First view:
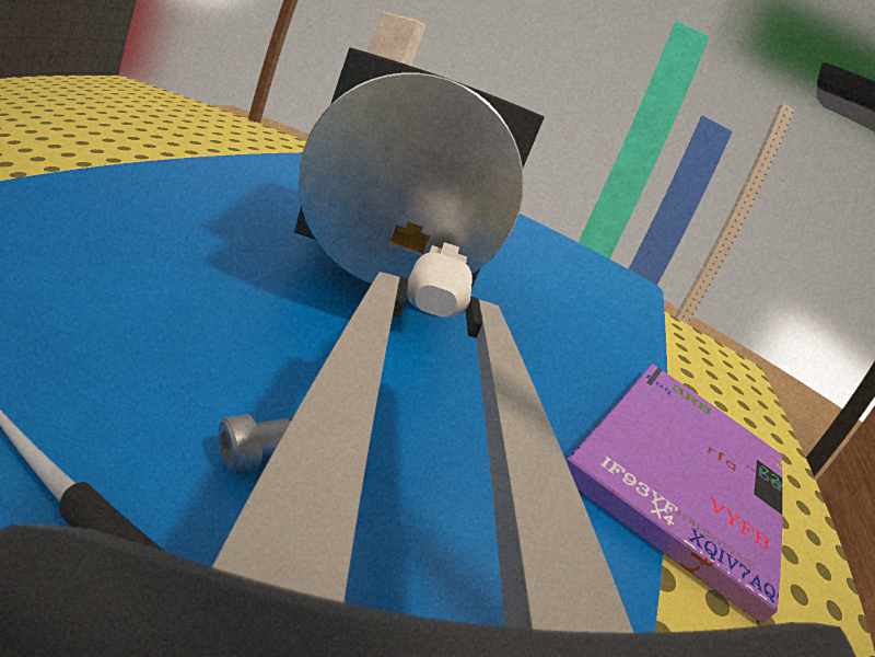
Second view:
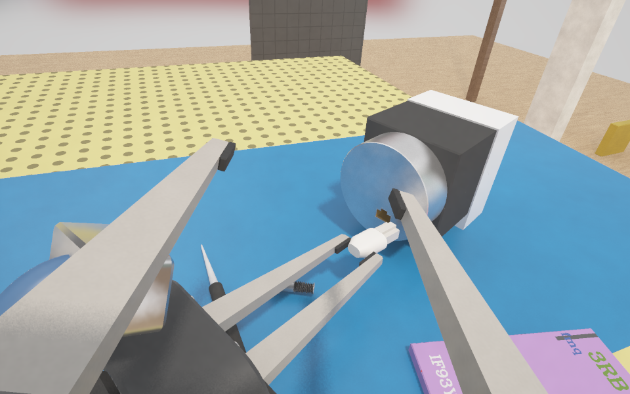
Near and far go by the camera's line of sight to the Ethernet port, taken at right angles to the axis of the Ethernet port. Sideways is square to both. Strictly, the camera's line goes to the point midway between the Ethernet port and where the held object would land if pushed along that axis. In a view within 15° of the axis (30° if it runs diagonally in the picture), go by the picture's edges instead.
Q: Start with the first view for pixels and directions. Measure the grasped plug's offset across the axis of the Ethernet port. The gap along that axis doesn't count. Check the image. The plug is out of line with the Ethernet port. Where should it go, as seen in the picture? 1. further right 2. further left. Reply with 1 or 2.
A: 2
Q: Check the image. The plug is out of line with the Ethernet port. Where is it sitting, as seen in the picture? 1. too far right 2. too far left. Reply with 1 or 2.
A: 1
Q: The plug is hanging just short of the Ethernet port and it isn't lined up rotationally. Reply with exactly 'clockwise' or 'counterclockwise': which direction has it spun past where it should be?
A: counterclockwise
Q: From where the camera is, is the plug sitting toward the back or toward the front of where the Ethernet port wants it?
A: back
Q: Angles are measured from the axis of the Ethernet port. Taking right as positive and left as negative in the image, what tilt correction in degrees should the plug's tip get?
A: -5°
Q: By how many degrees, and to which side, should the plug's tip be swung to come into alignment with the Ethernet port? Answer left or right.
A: 5 degrees, left
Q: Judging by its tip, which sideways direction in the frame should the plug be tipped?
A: Left
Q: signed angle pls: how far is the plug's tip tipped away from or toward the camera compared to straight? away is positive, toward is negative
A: +4°
